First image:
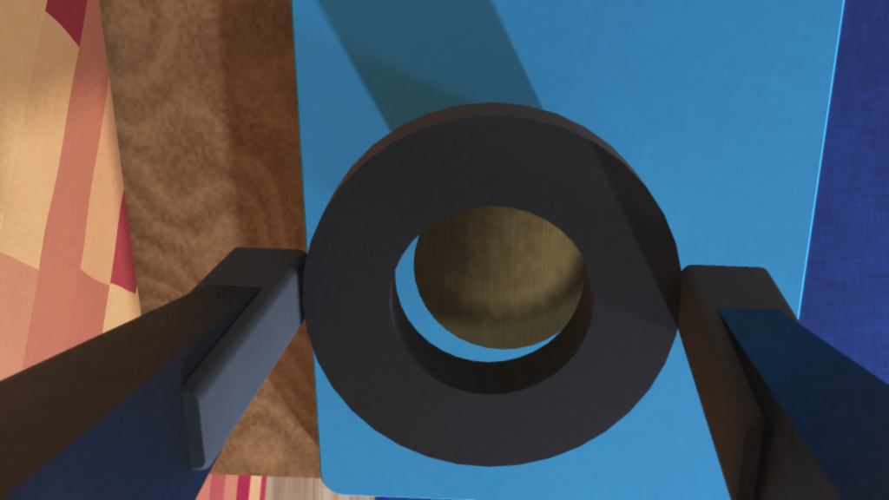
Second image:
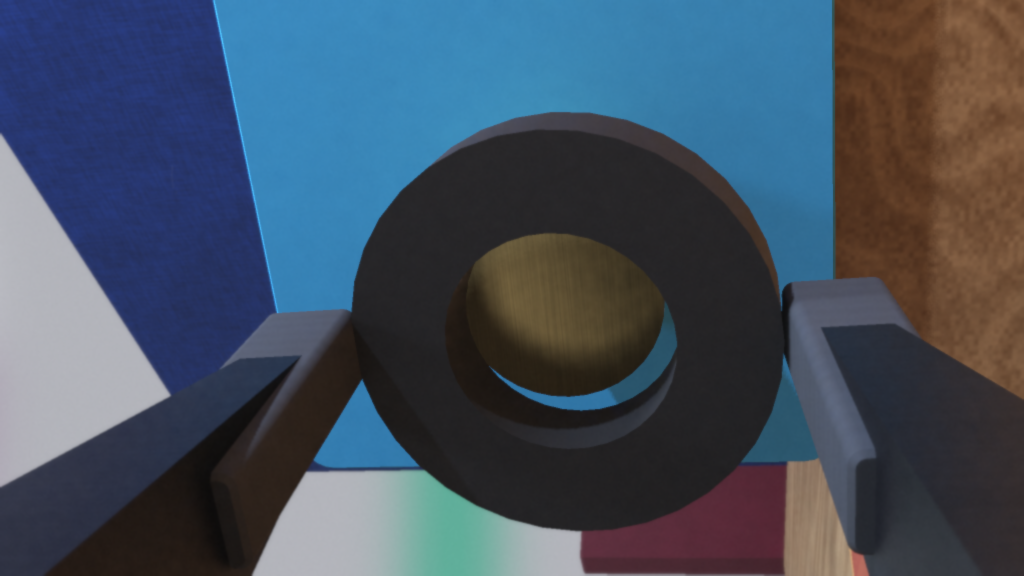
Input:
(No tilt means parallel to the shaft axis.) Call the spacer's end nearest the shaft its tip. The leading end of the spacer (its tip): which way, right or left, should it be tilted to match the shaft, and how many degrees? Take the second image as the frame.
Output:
Left, 2°

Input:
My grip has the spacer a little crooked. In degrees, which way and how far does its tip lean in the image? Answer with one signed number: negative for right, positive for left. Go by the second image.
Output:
-2°

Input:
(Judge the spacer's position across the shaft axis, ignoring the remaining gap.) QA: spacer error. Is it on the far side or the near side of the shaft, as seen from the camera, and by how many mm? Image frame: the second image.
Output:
Near side, 0.7 mm

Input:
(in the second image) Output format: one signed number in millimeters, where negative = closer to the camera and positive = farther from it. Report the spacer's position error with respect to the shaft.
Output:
-0.7

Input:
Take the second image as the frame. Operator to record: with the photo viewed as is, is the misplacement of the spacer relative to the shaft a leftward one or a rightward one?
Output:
Rightward

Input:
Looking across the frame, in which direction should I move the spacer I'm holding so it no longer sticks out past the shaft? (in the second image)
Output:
To the left.

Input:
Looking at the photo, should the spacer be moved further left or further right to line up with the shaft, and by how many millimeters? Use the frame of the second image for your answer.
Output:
Further left, 1.7 mm
